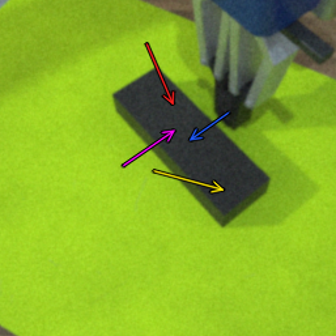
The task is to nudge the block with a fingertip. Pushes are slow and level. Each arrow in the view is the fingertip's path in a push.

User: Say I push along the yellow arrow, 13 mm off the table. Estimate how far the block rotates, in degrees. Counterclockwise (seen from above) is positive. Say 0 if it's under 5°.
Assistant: 17
